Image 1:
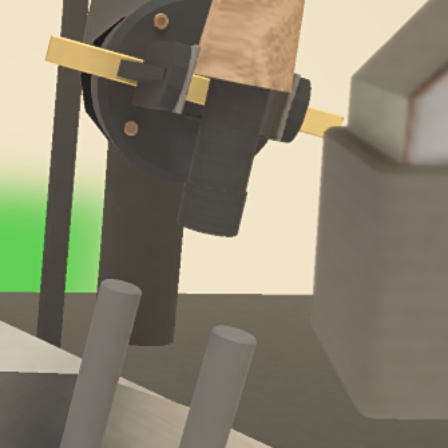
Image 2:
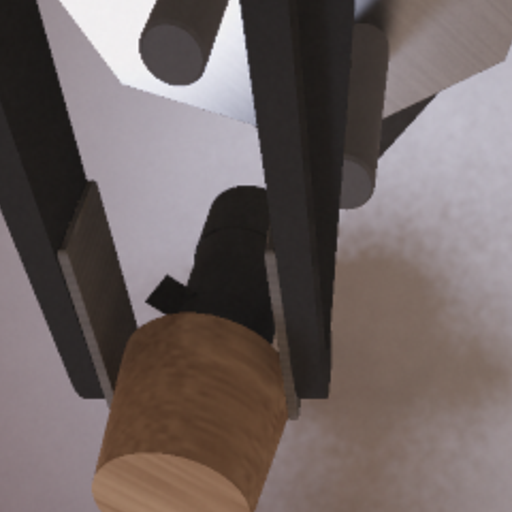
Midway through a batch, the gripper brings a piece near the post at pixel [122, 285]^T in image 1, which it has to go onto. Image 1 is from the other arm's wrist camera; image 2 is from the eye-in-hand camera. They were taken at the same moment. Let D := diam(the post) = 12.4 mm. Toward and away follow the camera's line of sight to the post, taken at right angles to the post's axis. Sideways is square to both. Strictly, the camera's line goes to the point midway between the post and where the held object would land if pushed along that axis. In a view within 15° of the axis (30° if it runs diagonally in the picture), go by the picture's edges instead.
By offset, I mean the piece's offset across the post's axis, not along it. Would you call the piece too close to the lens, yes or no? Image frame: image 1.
Yes
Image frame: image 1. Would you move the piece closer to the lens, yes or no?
No
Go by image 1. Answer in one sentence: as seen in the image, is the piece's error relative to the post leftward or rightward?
Its error is rightward.
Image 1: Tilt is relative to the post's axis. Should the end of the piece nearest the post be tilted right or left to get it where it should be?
left
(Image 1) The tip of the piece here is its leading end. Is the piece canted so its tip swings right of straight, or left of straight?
Right
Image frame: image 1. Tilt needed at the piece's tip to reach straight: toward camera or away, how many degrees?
Toward, 2°
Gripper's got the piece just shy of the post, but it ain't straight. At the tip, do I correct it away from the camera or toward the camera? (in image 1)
Toward
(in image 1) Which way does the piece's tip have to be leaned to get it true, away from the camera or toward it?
Toward
